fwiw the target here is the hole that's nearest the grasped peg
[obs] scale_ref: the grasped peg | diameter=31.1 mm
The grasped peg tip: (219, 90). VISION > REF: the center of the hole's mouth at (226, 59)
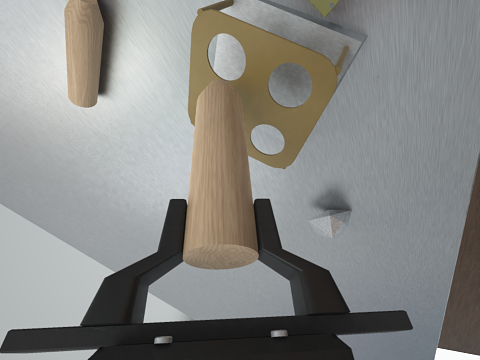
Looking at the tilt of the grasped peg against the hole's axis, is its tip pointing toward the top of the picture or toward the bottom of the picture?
up
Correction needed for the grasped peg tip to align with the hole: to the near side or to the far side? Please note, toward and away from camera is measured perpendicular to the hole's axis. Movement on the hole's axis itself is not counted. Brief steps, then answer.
Tip at (219, 90), hole at (226, 59)
Gap along the axis ≈ 15.1 mm
Pushed straight in, it lands at (229, 83)
Its miss has a component of 10.4 px to the far side
Scale that way ≈ 1.15 px/mm
Offset = 10.4 / 1.15 = 9.0 mm
So: near side
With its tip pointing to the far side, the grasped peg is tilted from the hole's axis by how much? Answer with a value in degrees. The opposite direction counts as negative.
+18
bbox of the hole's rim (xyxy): [207, 33, 245, 81]
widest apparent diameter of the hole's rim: 49 px
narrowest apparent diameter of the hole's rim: 37 px
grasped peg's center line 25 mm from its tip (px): (220, 112)
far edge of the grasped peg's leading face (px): (212, 98)
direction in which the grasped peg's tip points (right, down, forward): [-0.05, -0.81, 0.59]
